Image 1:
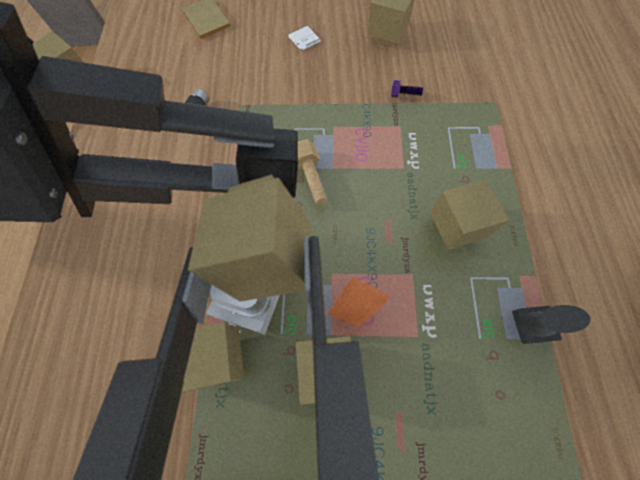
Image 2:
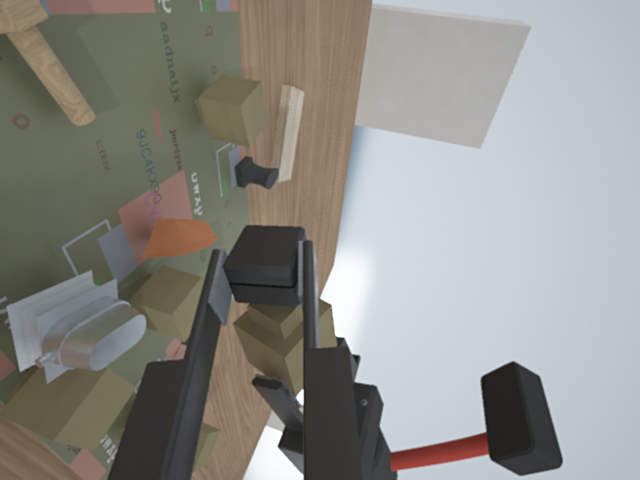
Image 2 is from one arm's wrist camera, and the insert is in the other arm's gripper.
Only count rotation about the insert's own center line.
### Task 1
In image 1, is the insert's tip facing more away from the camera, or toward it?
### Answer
away
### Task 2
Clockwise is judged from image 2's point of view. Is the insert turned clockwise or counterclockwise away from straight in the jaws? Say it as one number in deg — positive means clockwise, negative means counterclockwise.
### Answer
17
